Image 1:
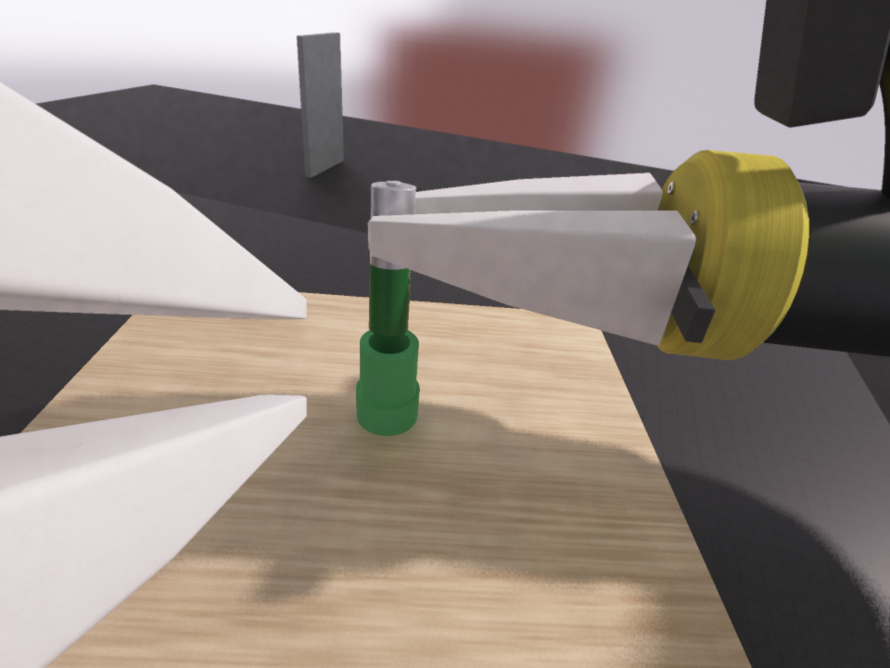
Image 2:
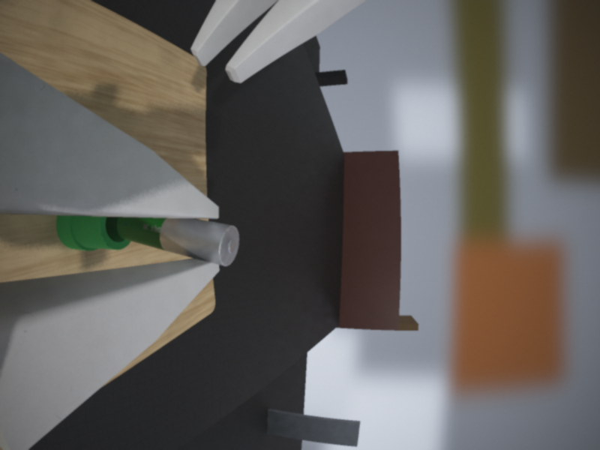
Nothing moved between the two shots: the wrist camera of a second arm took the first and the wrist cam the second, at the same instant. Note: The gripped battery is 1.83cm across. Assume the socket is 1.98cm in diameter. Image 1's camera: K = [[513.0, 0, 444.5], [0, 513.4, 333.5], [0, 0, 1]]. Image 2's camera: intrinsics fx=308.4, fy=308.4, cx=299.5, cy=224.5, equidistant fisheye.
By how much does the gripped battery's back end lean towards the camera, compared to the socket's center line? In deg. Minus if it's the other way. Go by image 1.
-9
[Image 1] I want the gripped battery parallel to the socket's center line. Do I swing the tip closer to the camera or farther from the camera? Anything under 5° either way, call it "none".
farther
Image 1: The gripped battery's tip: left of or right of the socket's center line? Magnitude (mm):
0.7 mm left
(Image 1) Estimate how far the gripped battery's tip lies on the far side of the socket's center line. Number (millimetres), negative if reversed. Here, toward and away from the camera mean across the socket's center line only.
-0.8
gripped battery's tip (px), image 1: (388, 328)
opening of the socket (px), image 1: (389, 341)
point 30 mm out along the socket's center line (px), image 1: (391, 286)
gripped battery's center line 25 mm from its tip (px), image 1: (390, 277)
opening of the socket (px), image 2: (118, 224)
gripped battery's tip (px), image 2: (128, 222)
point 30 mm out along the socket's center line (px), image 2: (156, 224)
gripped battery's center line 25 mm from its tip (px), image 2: (161, 230)
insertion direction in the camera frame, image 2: [-0.96, 0.00, 0.27]
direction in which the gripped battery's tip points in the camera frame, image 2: [-0.96, -0.16, 0.25]
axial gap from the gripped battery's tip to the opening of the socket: 8.0 mm
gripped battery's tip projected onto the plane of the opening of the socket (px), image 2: (119, 223)
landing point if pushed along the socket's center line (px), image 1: (388, 342)
